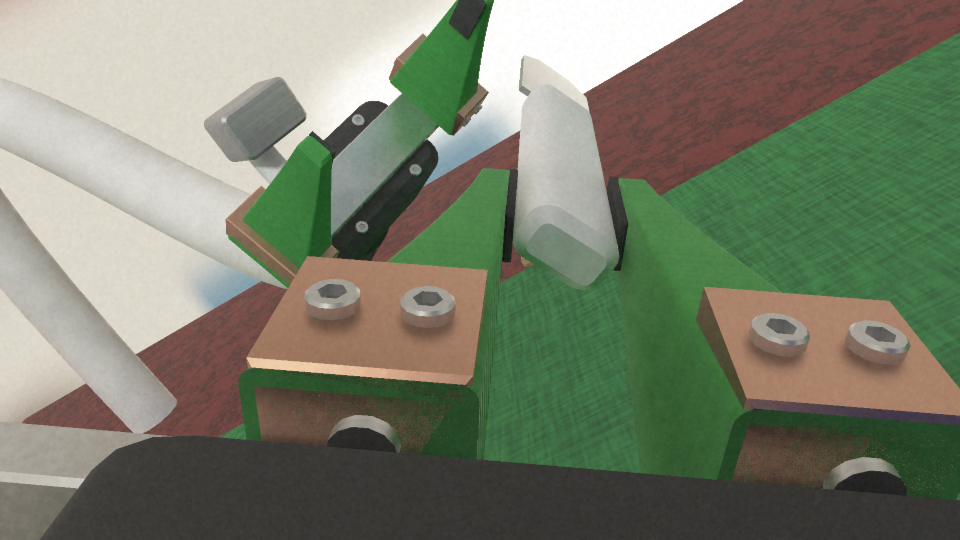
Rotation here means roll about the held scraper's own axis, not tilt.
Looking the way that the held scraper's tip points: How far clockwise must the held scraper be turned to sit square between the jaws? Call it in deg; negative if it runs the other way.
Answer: -30
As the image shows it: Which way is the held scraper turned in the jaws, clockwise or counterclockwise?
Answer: Clockwise
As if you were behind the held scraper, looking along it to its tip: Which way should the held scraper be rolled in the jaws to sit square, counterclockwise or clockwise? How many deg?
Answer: Counterclockwise, 30°
